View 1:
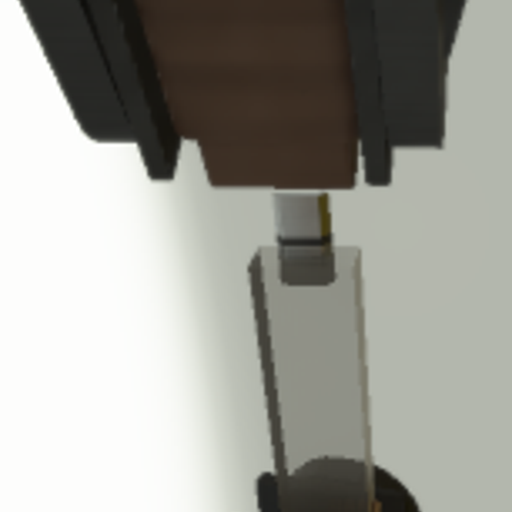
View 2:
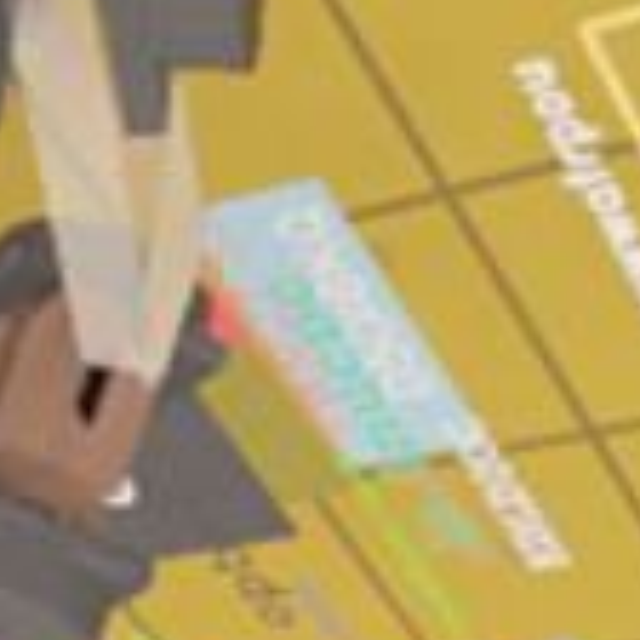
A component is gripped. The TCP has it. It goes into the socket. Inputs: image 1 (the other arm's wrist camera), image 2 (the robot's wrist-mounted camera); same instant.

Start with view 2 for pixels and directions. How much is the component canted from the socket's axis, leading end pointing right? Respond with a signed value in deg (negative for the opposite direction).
28.6
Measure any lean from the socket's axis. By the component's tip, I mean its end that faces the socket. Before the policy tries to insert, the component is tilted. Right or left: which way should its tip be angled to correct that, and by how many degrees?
Left, 28.6 degrees
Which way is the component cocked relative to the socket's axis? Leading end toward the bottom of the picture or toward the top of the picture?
down
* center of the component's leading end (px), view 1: [299, 194]
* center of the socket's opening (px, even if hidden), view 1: [286, 151]
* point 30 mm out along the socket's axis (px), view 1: [319, 320]
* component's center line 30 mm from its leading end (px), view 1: [323, 453]
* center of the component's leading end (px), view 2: [156, 355]
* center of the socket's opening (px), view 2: [95, 383]
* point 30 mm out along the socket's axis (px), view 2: [286, 233]
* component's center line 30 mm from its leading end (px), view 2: [101, 71]
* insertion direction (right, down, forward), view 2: [-0.42, 0.37, 0.83]
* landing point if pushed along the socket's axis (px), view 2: [110, 390]
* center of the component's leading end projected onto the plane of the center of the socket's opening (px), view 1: [288, 141]
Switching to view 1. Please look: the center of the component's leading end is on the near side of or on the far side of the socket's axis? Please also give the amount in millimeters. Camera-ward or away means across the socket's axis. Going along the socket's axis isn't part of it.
far side, 1.1 mm
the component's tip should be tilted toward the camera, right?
yes
